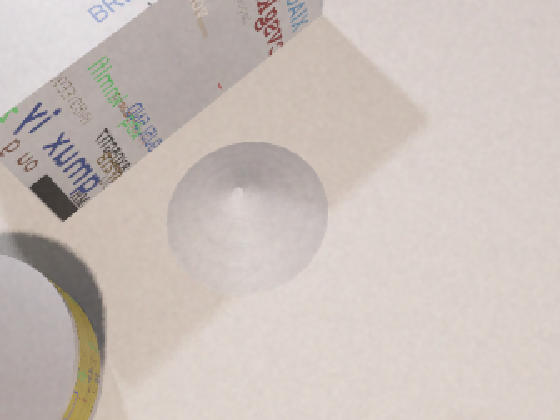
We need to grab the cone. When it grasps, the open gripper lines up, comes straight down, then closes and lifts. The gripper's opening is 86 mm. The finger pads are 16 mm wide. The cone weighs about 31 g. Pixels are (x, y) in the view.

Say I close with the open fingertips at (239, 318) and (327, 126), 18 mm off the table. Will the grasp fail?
Yes
